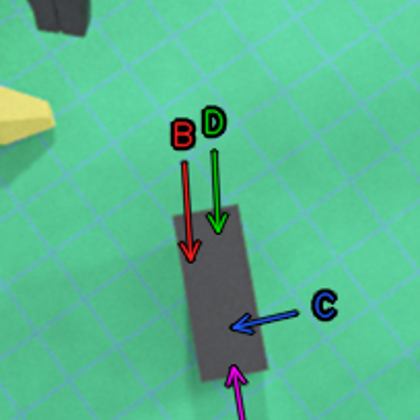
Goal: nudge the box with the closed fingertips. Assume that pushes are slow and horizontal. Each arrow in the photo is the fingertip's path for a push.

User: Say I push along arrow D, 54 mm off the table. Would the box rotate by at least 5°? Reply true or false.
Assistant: false
